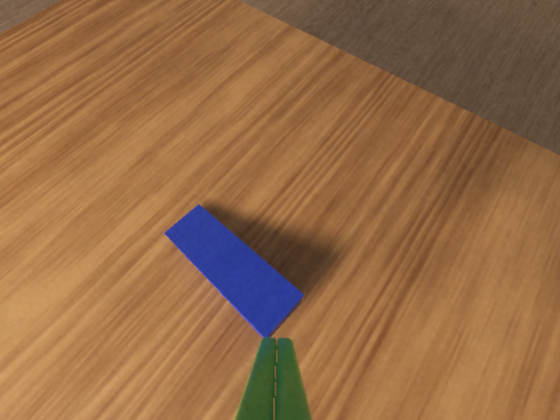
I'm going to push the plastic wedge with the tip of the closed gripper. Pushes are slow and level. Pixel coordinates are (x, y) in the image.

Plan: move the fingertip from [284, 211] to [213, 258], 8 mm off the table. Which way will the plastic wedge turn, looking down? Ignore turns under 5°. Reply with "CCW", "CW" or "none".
CCW
